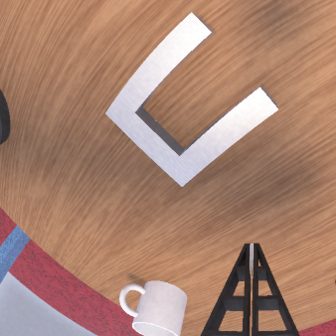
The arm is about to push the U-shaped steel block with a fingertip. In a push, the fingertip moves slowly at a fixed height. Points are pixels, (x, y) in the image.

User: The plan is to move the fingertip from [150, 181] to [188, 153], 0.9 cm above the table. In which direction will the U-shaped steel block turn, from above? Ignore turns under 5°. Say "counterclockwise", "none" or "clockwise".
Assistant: counterclockwise
